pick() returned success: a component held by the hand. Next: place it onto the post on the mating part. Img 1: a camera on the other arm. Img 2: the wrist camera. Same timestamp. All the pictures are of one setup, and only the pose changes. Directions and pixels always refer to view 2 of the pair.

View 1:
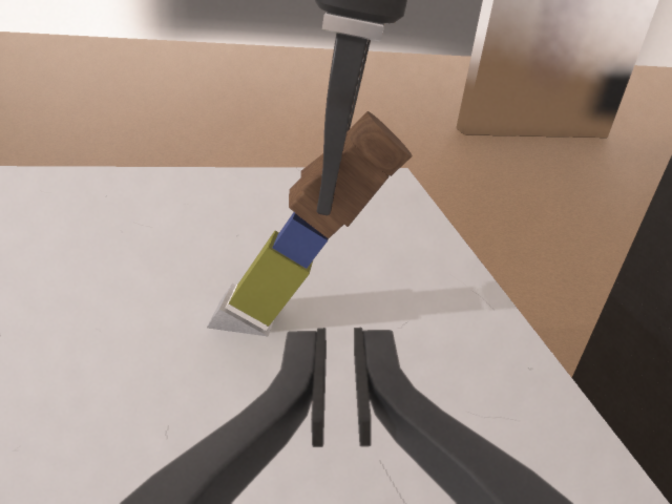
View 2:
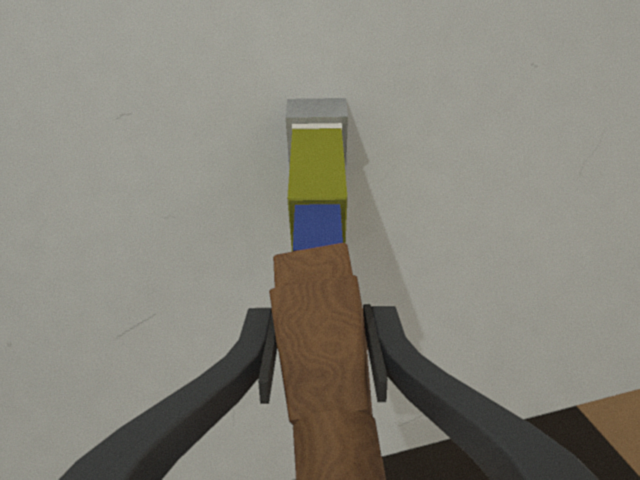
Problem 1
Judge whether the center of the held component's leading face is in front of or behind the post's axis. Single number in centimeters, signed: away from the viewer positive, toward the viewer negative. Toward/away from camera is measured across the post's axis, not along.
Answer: -0.5
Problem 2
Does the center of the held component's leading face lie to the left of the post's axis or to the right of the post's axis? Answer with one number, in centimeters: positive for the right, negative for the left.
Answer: 0.0
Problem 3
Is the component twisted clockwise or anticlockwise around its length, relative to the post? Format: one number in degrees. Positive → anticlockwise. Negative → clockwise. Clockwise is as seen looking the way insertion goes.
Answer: 9
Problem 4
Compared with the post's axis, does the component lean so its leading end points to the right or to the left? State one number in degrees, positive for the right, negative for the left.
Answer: -5
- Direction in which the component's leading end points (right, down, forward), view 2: [-0.10, -0.81, 0.57]

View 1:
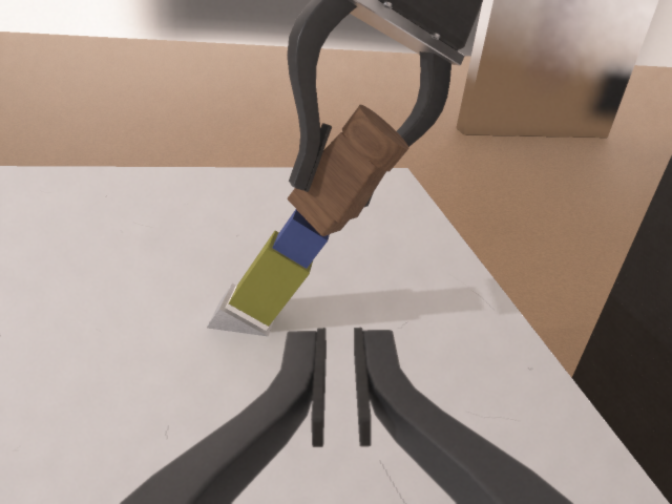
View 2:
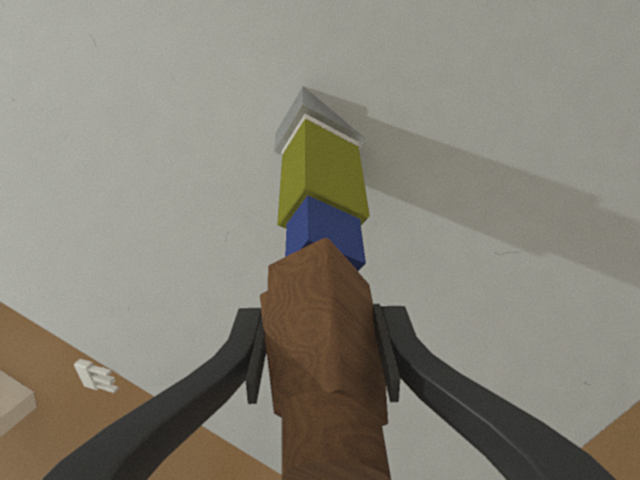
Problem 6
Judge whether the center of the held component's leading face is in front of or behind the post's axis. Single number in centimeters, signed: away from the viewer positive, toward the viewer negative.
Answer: -0.1
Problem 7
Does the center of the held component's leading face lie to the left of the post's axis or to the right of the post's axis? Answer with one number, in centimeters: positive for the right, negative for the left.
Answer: -0.2
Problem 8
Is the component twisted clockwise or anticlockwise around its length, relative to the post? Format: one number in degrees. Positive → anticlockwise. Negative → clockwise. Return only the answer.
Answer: -27
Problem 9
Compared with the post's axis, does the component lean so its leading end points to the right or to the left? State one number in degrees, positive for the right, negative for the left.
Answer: -3
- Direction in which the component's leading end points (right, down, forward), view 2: [-0.07, -0.71, 0.70]

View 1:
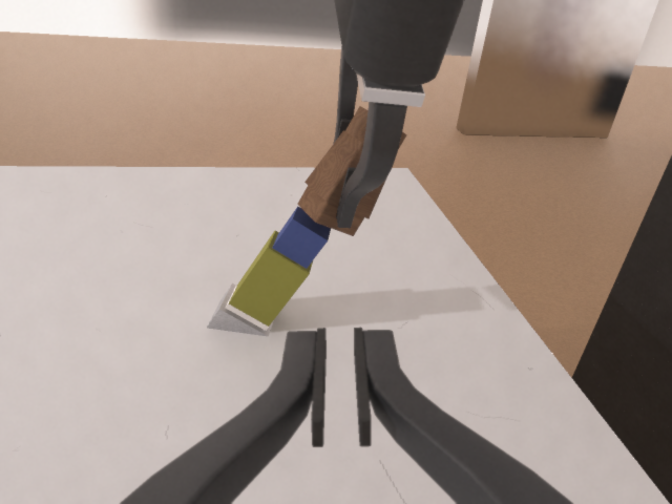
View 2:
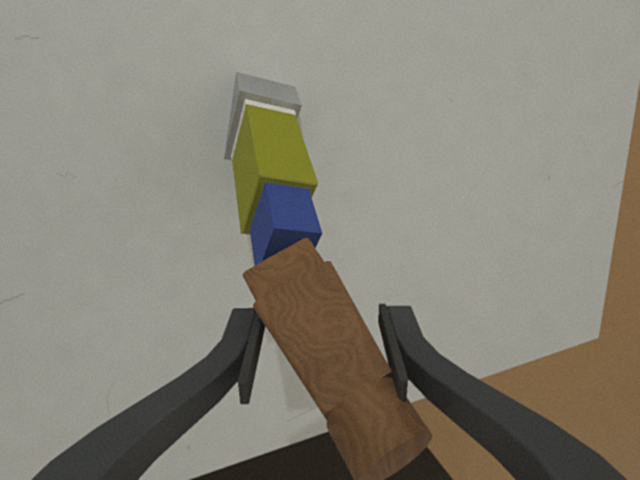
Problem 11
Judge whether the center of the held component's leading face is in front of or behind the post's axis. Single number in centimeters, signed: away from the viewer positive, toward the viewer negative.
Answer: 0.4
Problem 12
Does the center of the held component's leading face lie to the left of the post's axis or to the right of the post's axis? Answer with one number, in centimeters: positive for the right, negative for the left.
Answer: -0.2
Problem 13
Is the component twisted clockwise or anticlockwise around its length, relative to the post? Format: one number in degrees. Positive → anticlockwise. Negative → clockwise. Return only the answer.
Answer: 32
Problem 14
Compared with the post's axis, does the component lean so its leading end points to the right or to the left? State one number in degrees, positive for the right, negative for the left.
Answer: -16
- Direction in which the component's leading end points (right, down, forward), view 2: [-0.47, -0.66, 0.58]

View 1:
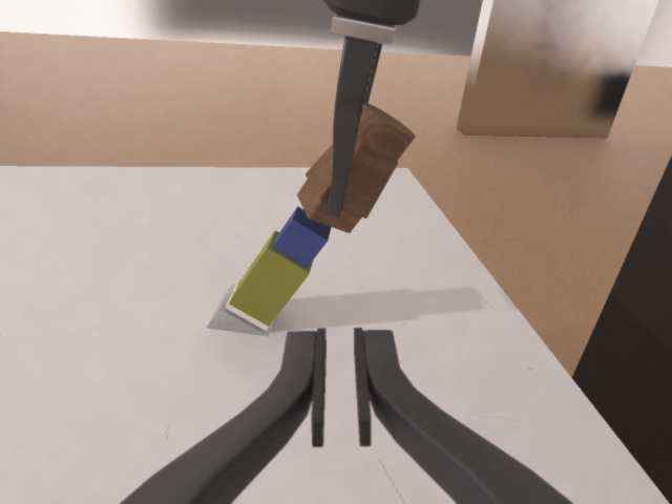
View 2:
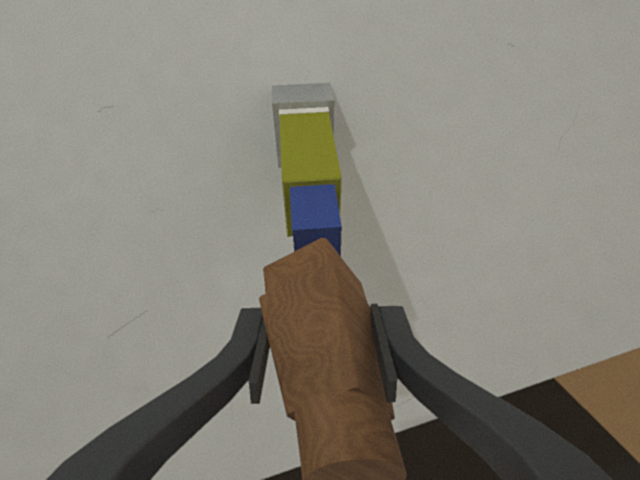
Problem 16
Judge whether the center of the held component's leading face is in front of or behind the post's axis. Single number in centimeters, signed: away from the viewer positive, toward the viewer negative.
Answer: 0.1
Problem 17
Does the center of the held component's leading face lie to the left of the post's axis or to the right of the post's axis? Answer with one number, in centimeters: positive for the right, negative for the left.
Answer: -0.2
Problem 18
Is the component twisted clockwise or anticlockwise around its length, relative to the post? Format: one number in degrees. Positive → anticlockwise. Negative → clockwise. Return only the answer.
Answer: 27
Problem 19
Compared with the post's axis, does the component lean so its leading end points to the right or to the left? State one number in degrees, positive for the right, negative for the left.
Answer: -5
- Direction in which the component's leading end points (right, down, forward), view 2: [-0.16, -0.70, 0.69]

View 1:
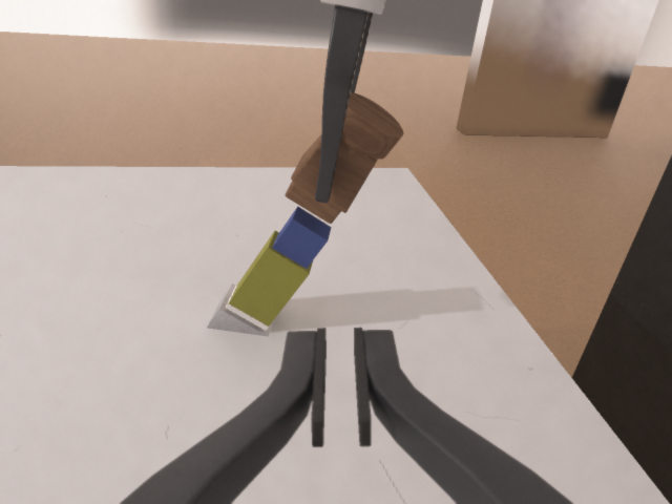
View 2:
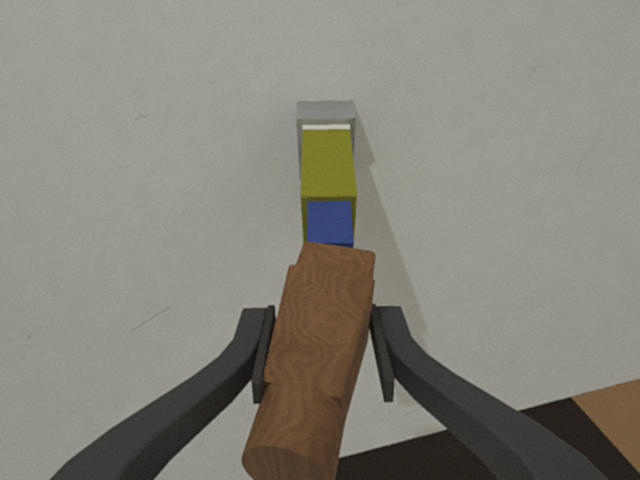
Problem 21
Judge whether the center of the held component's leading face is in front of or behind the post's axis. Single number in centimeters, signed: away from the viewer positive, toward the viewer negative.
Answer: -0.7
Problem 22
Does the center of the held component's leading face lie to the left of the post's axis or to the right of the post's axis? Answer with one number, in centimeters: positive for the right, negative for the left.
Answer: 0.3
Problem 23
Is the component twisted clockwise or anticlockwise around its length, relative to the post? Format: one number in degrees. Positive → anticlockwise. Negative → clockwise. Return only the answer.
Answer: 0
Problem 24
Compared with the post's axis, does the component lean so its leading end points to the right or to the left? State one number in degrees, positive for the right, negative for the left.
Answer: 13
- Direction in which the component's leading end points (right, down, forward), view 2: [0.22, -0.68, 0.70]

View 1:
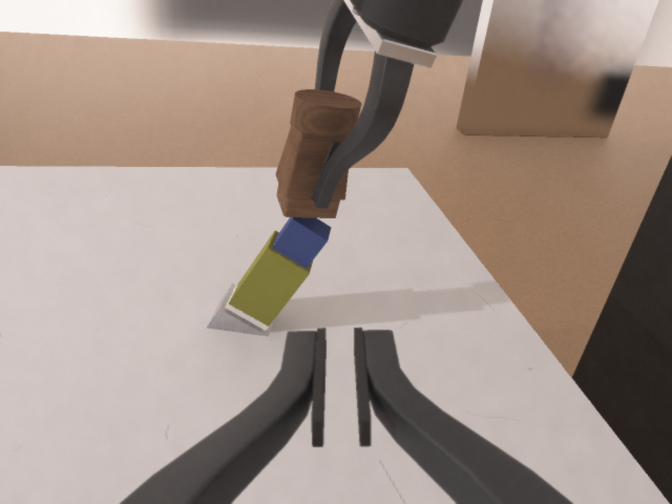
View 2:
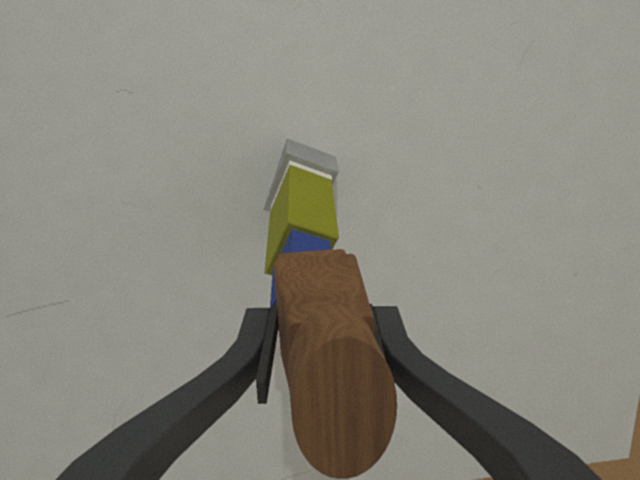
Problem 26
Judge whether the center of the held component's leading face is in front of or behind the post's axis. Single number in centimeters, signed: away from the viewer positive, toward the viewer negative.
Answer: -0.7
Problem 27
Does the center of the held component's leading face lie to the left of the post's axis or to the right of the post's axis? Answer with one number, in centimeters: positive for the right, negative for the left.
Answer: 0.5
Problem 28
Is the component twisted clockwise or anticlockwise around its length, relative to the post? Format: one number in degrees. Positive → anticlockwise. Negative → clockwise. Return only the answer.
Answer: 24
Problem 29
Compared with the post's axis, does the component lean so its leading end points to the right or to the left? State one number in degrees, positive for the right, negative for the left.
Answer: -4
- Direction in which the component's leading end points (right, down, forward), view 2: [-0.11, -0.28, 0.95]
